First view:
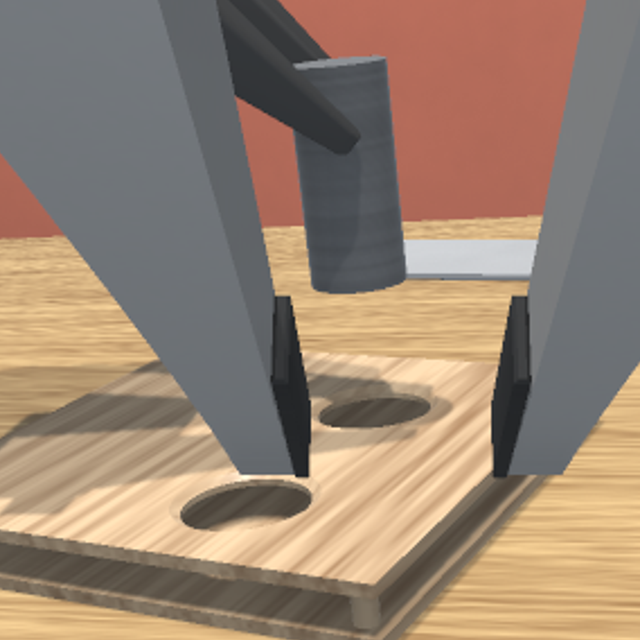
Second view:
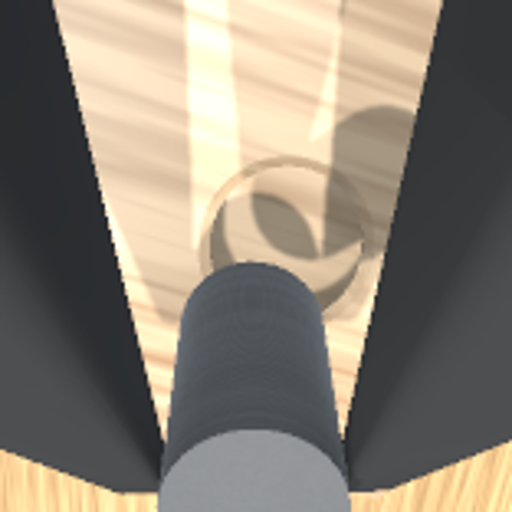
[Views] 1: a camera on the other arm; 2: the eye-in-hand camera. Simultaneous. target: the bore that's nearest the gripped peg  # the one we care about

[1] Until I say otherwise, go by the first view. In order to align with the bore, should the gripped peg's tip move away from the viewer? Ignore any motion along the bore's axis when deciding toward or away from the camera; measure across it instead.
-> yes
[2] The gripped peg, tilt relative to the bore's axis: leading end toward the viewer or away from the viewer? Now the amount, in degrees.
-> 0°
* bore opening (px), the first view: [373, 405]
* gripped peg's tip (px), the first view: [359, 281]
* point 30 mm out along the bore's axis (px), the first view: [360, 282]
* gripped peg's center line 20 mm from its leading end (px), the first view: [349, 192]
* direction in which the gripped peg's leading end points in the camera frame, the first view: [0.09, 0.94, 0.33]
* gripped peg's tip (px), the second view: [251, 334]
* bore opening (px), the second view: [286, 250]
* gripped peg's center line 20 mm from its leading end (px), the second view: [252, 397]
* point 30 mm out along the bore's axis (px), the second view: [292, 321]
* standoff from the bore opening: 31.9 mm
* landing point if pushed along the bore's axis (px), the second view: [251, 257]
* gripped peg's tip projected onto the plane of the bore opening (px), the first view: [373, 414]
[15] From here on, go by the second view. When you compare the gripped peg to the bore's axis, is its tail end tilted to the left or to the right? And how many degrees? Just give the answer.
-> 0°
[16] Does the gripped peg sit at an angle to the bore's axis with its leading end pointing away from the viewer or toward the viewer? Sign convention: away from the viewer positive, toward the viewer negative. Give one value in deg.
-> 0
